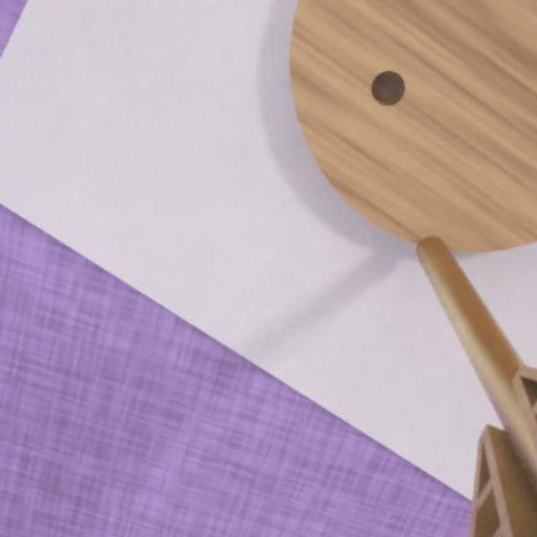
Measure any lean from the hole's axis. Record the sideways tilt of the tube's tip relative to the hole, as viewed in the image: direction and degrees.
Left, 3°
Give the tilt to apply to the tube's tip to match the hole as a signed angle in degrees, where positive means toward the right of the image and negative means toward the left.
+3°
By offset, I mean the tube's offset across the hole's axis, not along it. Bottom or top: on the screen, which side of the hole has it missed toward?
bottom
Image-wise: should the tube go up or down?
Up
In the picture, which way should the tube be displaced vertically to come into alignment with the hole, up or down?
Up
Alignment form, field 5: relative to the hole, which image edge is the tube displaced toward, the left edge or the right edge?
Right edge
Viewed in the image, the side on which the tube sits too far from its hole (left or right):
Right
